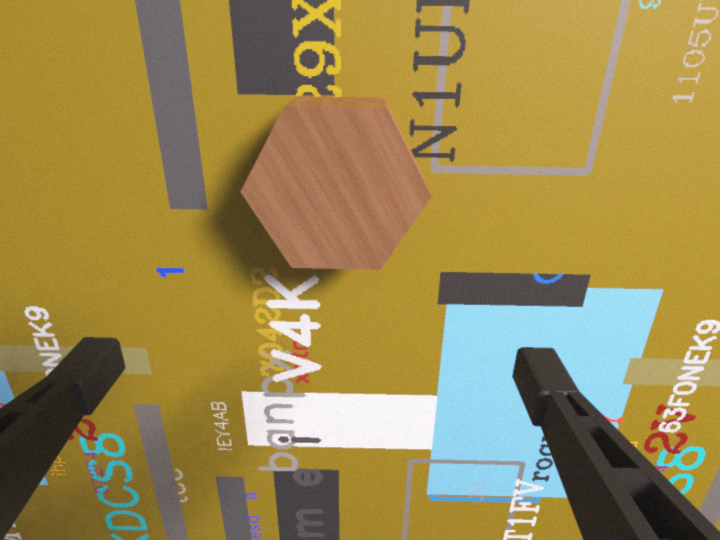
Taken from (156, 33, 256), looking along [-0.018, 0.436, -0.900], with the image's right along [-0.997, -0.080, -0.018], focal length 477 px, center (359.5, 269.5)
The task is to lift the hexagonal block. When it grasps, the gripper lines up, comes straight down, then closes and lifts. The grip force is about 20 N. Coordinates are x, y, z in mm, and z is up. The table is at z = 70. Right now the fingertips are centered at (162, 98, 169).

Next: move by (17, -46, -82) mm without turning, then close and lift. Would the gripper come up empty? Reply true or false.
true

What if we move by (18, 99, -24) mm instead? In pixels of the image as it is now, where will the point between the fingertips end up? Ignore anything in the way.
(262, 538)

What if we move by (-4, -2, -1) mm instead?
(337, 348)

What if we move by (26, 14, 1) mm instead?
(202, 401)

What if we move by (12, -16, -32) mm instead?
(286, 232)
